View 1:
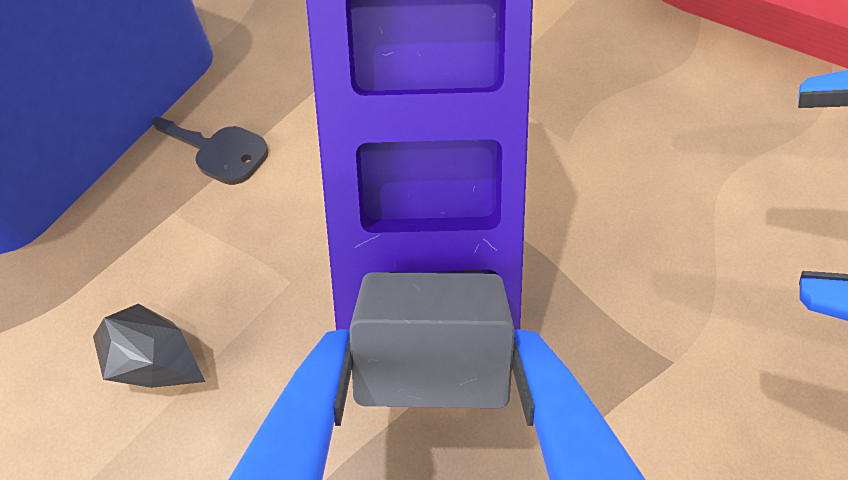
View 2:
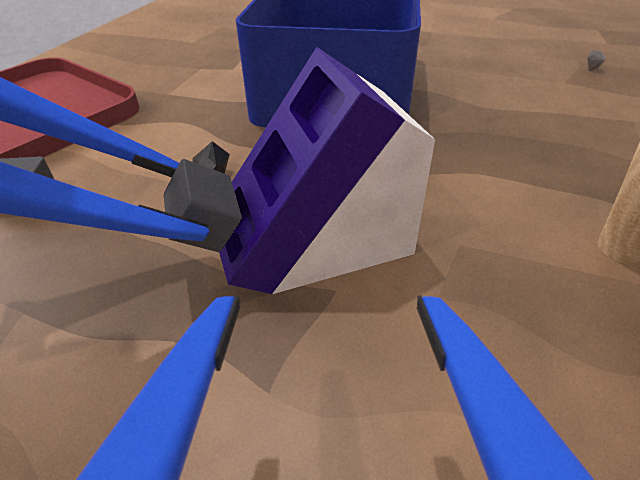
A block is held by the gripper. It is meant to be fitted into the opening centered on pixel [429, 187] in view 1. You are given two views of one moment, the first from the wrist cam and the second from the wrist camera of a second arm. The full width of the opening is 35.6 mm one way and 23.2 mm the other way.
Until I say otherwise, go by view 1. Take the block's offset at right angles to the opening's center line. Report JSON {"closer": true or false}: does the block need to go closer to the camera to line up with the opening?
{"closer": true}
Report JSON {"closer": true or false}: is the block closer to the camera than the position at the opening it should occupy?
{"closer": false}
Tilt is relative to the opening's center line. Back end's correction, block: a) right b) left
a
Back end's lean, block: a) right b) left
b
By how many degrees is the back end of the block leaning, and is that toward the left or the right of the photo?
2°, toward the left.
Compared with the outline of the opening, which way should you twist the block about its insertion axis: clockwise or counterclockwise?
Twist it counterclockwise.
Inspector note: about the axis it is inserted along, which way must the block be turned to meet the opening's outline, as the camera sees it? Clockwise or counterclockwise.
counterclockwise
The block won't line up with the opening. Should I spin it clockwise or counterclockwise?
Spin it 2° counterclockwise.
